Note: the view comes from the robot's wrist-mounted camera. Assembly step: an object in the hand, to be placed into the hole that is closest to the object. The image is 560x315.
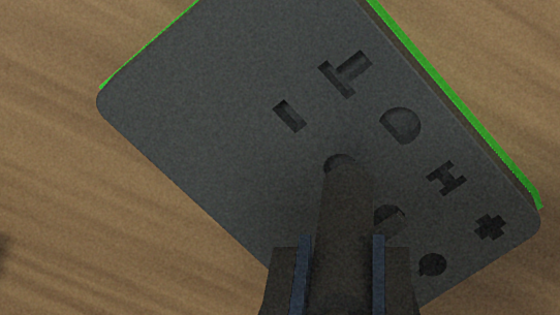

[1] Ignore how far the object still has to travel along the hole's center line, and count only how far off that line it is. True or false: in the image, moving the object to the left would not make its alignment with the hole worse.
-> True

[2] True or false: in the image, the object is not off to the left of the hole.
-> True
